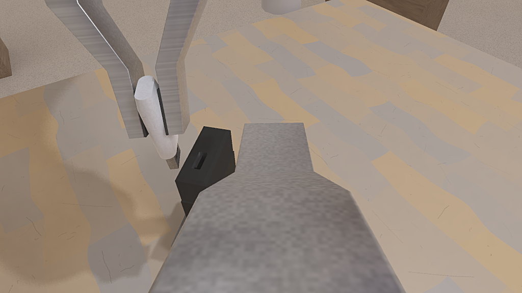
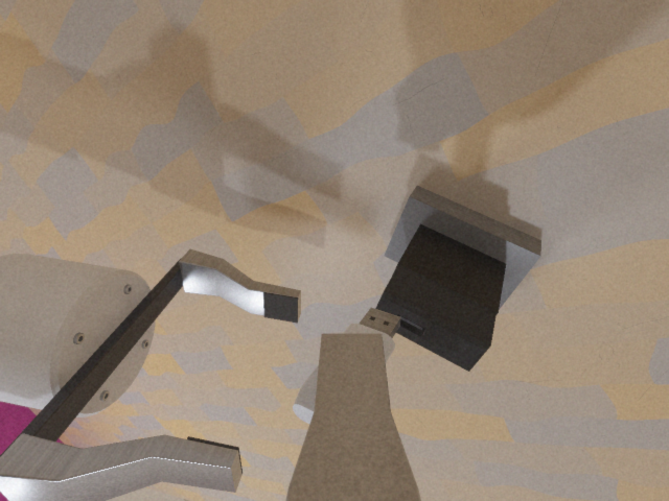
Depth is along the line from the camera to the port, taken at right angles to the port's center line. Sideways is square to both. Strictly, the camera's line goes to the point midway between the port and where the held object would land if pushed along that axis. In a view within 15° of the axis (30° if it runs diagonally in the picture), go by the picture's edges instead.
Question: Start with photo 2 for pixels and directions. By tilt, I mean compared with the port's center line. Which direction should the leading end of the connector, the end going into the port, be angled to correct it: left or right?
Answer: left
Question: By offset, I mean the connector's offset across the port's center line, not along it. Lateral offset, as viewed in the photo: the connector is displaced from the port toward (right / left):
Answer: Left
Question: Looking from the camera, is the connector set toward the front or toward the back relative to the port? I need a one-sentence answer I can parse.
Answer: It is set toward the front.
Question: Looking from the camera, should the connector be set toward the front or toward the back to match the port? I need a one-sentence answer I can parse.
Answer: It should be set toward the back.
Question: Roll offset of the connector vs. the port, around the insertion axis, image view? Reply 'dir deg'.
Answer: ccw 17.7
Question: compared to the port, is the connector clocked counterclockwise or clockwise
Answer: counterclockwise
